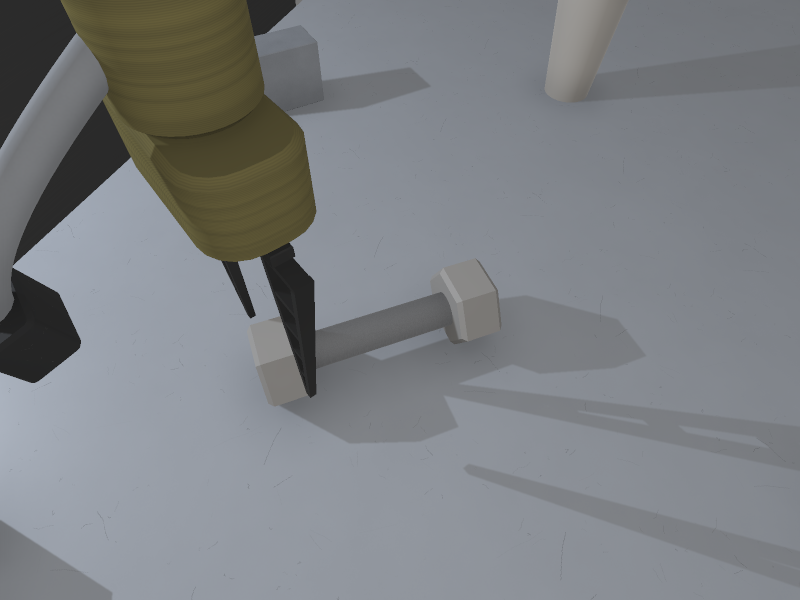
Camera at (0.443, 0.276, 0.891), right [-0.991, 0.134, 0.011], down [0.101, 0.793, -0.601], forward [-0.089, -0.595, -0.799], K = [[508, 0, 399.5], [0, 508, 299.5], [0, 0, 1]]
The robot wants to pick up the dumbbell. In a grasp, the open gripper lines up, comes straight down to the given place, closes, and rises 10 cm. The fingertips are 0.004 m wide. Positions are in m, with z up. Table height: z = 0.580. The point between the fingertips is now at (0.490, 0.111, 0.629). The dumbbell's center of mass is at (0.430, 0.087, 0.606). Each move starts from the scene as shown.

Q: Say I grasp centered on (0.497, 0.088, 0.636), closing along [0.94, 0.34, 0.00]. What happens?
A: The fingers miss it, and close on air.

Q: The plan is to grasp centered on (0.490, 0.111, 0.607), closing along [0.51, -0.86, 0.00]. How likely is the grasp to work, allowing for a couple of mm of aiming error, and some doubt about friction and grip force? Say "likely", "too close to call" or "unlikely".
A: unlikely

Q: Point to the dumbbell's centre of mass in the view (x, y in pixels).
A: (377, 330)
